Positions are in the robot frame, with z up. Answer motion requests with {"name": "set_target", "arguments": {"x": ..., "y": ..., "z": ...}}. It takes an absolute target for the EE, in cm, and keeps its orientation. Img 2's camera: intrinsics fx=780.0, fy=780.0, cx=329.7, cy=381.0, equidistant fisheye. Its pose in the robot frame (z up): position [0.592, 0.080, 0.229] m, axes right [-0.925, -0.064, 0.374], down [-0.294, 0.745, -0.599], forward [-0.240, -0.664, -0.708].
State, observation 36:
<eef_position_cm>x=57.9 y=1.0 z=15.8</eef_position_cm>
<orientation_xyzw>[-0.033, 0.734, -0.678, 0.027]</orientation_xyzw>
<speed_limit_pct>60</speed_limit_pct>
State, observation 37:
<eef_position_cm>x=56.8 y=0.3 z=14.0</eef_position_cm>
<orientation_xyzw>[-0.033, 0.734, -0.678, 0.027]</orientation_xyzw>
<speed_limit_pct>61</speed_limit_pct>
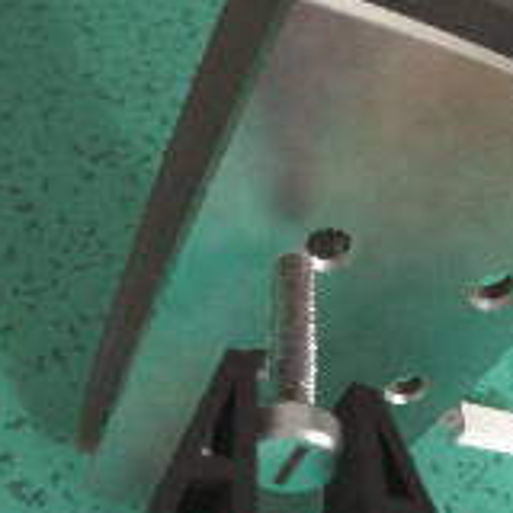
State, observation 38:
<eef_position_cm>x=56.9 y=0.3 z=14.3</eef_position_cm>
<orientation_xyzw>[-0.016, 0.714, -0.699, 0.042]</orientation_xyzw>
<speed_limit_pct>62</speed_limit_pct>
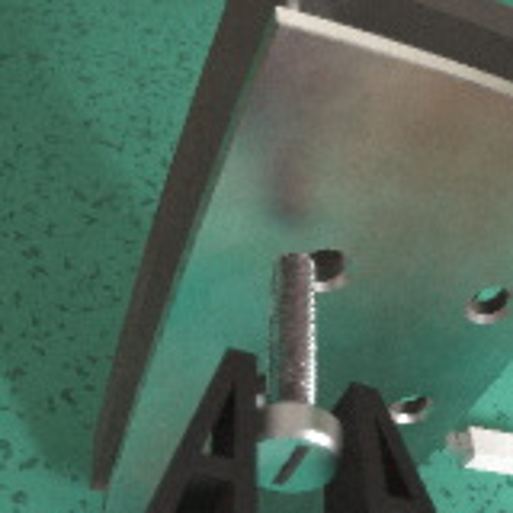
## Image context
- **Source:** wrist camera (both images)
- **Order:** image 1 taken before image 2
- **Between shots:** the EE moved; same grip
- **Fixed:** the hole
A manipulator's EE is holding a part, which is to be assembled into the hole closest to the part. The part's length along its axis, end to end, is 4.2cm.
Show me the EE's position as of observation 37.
x=56.8 y=0.3 z=14.0
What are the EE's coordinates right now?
x=56.9 y=0.3 z=14.3
